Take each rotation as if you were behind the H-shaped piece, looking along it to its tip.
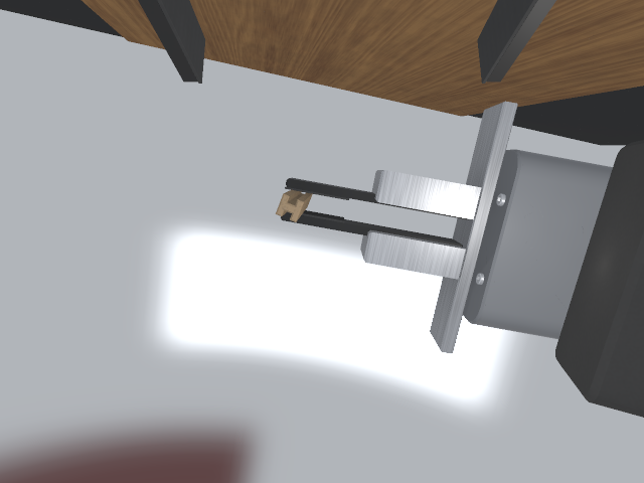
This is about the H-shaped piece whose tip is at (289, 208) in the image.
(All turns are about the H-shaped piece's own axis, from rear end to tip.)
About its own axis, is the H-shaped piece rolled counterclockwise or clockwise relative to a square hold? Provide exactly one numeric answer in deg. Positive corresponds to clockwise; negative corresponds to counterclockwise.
-12
